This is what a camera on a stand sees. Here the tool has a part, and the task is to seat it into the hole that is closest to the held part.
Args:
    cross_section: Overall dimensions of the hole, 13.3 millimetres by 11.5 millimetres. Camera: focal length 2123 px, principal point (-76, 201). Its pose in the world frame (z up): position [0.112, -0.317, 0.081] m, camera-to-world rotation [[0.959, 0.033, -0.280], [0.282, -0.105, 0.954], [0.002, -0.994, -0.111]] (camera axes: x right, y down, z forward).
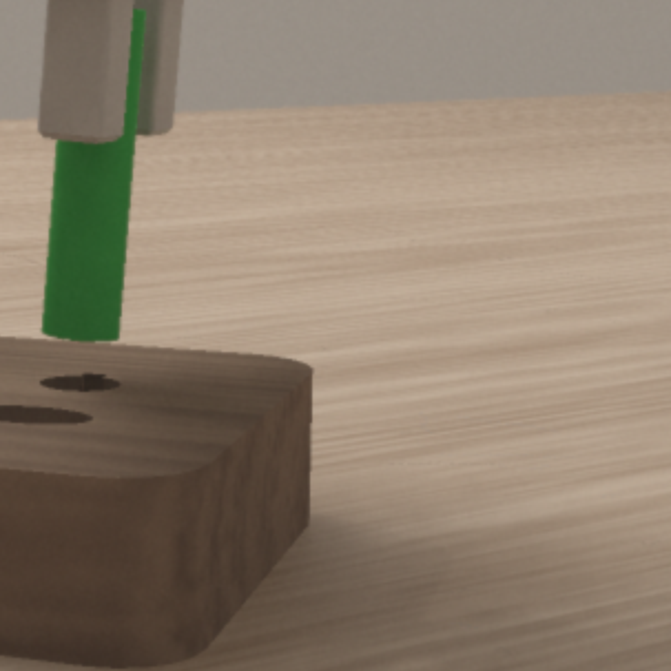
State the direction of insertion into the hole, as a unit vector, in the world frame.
[0.00, 0.00, -1.00]

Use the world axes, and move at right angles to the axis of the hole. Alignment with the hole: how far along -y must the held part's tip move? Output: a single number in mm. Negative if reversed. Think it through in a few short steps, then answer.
Move right ≈ 0.0 mm, along [0.98, 0.21, 0.00]
Move farther from the camera ≈ 0.1 mm, along [-0.21, 0.98, 0.00]
y: 0.0 × 0.21 + 0.1 × 0.98 = 0.1 mm
So: -0.1

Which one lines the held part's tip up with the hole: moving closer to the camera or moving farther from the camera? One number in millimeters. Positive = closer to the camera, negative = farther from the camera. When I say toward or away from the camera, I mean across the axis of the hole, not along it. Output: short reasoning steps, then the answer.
Tip at (80, 335), hole at (80, 383)
Gap along the axis ≈ 6.9 mm
Pushed straight in, it lands at (79, 383)
Its miss has a component of 0.1 px closer to the camera
Scale that way ≈ 1.38 px/mm
Offset = 0.1 / 1.38 = 0.1 mm
So: -0.1

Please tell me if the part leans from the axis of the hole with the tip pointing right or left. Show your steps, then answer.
Tip at (80, 335)
20 mm back along its center line: (91, 194)
If it were straight, that would be at (81, 194)
The difference has a component of 9.8 px right
At about 7.16 px/mm, that's 9.8 / 7.16 = 1.4 mm
Its top leans asin(1.4 / 20) = 4° that way, so its tip points left
So: Left
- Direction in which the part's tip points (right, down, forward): [-0.07, 0.99, 0.11]
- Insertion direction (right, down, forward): [0.00, 0.99, 0.11]
